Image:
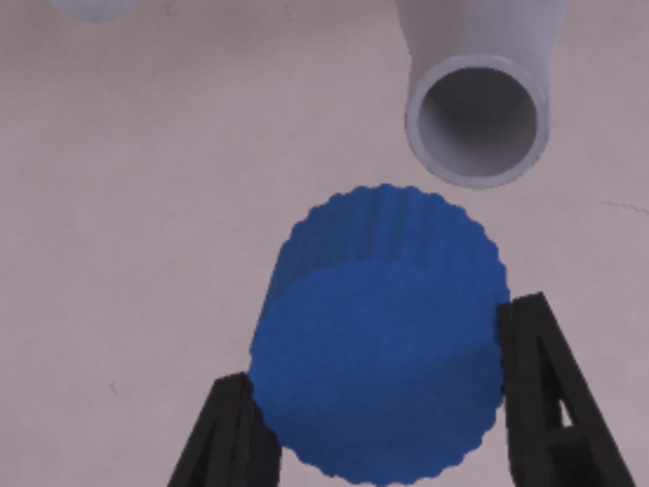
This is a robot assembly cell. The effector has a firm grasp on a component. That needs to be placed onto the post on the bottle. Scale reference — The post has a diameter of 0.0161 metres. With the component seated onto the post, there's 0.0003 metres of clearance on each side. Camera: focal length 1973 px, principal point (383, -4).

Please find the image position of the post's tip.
(477, 122)

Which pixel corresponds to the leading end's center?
(390, 292)

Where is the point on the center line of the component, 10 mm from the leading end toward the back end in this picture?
(381, 345)

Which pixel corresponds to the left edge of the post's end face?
(404, 117)

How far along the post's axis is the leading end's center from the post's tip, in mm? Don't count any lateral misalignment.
37.5 mm

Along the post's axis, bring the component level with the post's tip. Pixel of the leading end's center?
(408, 136)

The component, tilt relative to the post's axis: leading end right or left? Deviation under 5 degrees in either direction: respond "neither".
neither

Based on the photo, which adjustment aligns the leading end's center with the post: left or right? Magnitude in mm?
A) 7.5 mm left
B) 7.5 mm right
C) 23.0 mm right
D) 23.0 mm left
B

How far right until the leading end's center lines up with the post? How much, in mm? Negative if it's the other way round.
7.5

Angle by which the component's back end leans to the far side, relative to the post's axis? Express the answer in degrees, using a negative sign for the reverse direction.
0.6

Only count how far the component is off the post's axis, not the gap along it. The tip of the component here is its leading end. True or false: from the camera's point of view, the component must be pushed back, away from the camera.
False
